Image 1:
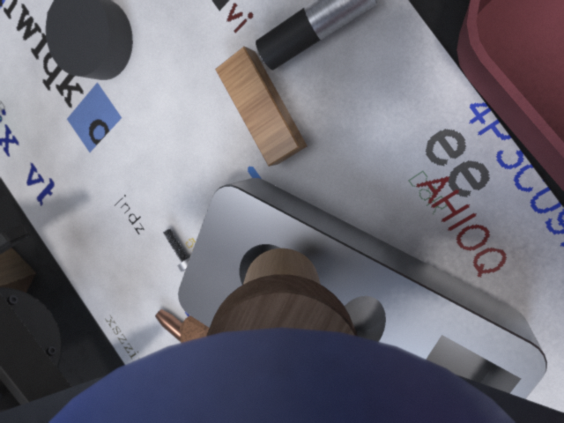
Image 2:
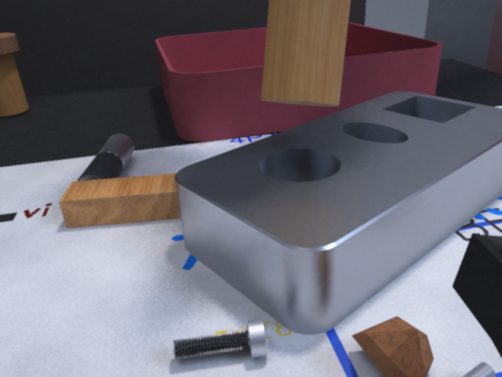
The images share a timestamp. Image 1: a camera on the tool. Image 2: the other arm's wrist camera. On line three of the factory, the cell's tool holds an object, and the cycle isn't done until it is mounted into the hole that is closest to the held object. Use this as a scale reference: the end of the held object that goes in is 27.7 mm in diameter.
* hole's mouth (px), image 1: (268, 275)
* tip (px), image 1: (281, 284)
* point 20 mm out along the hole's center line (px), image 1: (249, 293)
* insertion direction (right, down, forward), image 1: [0.34, -0.18, 0.92]
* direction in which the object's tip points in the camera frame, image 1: [0.00, -0.18, 0.98]
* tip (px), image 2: (299, 102)
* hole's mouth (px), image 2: (300, 163)
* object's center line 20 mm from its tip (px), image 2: (305, 44)
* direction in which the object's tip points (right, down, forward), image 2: [-0.08, 0.99, 0.15]
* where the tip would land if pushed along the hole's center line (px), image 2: (299, 149)
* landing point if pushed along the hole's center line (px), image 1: (296, 268)

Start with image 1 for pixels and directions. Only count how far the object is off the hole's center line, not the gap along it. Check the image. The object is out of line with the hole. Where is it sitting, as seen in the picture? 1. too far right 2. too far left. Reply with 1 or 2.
1

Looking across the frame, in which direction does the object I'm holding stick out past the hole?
To the right.

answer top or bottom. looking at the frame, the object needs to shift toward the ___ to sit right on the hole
bottom

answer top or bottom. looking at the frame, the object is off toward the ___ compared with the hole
top

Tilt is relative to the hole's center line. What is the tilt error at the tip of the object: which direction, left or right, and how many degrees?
Left, 20°

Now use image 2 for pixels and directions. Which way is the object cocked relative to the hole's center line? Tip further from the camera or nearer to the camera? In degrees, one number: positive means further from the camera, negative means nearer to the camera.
-19

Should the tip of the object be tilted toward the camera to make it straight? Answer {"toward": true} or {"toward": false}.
{"toward": false}
